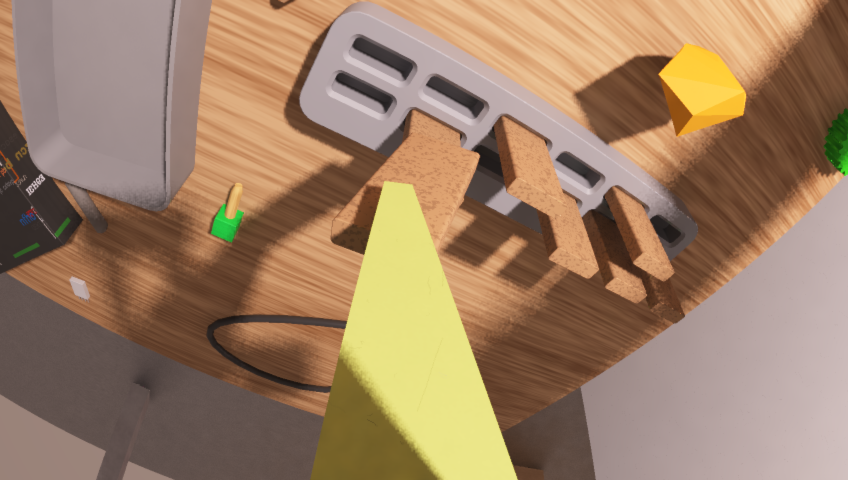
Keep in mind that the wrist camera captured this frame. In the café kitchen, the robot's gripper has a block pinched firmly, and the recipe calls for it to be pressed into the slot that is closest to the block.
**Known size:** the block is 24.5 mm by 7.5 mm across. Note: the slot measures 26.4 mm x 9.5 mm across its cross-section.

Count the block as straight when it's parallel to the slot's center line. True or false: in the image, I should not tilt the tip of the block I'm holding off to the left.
False

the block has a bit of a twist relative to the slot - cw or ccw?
ccw

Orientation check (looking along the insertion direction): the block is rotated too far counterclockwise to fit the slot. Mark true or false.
True

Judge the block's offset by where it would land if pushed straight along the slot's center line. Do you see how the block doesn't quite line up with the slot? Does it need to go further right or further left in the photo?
It needs to go further right.

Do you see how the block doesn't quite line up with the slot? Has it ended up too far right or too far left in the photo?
It's ended up too far left.

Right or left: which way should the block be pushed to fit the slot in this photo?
It should be pushed to the right.

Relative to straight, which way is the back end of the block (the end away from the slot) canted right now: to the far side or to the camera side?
Camera side

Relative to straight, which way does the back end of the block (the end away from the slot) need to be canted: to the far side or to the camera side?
Far side

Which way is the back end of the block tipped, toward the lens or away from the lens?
Toward the lens
